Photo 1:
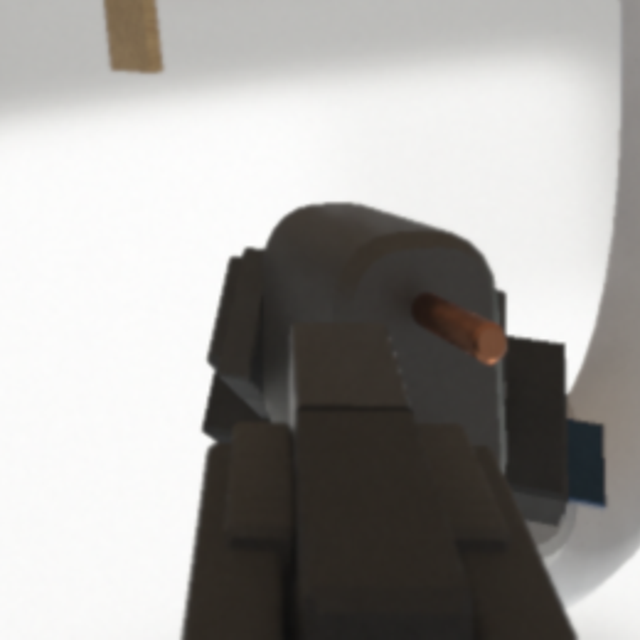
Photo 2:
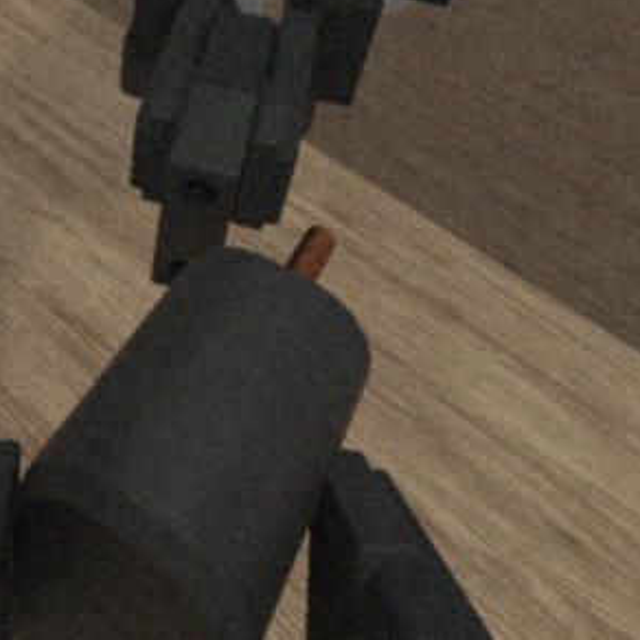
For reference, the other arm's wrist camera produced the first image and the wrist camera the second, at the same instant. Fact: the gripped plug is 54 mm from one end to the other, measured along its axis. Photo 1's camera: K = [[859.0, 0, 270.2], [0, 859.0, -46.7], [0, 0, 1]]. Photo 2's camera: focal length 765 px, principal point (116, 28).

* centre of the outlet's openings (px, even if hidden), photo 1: (337, 458)
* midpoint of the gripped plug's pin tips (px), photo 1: (496, 435)
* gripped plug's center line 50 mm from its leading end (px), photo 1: (335, 322)
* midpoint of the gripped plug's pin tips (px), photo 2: (305, 285)
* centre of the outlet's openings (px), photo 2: (190, 234)
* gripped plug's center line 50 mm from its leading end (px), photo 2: (124, 605)
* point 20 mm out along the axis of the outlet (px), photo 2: (158, 352)
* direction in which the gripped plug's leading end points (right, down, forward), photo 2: [0.54, -0.35, 0.77]
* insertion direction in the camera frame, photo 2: [0.29, -0.56, 0.77]
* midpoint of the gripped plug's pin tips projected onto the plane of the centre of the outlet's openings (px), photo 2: (306, 273)
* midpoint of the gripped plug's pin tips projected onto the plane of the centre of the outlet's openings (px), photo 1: (501, 445)

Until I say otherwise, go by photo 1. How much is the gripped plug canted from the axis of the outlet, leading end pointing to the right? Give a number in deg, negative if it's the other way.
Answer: 18

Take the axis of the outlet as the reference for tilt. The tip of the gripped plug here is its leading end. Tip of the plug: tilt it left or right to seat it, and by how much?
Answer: Left by 18°

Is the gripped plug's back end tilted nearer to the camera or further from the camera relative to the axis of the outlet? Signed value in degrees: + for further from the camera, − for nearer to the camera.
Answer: 3

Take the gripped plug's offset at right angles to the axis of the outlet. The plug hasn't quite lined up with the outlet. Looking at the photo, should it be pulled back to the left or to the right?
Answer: It should be pulled back to the left.

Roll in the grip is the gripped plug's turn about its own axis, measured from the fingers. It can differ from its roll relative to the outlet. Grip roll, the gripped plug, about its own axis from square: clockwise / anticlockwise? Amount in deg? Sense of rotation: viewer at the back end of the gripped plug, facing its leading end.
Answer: clockwise, 6 deg

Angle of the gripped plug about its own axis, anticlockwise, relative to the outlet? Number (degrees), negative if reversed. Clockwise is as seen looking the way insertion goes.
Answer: 0

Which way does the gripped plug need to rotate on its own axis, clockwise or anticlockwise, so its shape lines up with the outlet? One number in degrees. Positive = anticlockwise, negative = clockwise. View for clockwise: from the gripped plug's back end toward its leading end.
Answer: 0
